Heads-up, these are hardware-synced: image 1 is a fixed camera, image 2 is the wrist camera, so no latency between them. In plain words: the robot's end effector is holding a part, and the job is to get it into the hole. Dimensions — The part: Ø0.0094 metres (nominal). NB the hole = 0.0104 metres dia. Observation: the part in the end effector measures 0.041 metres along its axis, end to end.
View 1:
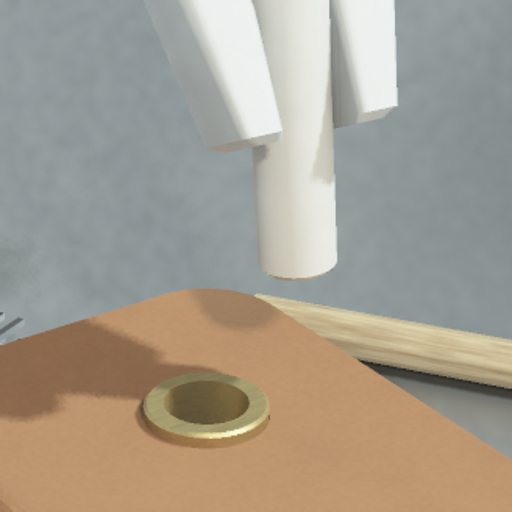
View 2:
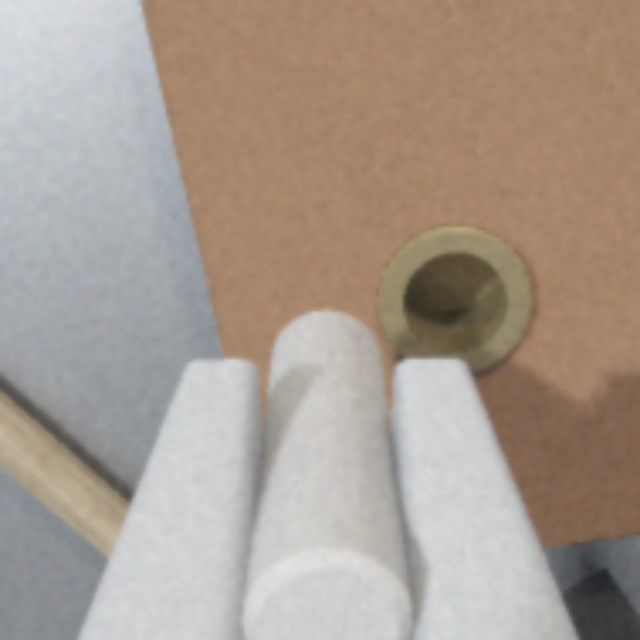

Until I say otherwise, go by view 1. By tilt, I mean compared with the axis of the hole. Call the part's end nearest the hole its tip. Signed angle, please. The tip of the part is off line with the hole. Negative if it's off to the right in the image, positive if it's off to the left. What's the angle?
-4°
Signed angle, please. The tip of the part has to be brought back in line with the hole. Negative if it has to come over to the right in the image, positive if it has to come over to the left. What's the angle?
4°
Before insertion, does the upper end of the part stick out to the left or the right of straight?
left
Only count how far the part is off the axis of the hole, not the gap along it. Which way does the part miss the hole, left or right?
right
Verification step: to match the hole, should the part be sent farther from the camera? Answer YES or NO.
NO
